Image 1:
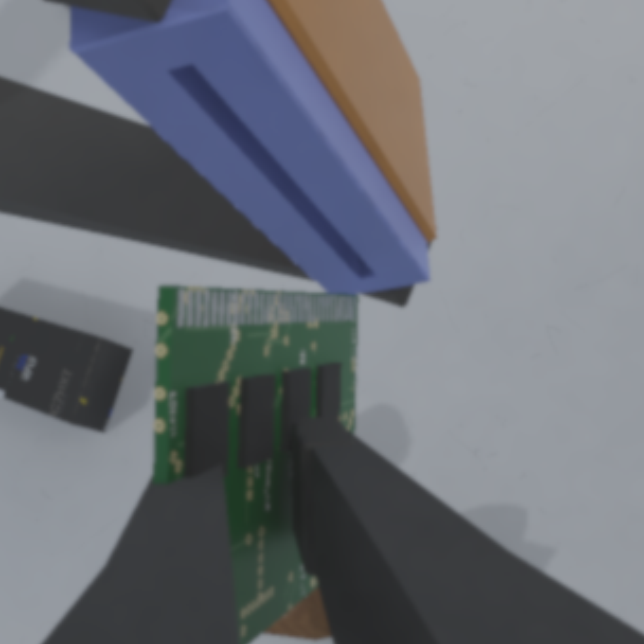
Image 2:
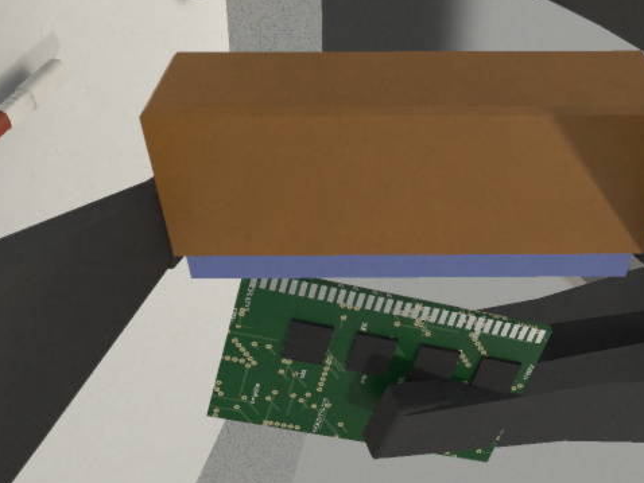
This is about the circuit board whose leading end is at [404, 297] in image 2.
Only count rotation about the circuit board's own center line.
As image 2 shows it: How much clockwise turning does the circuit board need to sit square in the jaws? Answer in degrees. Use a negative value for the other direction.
-24
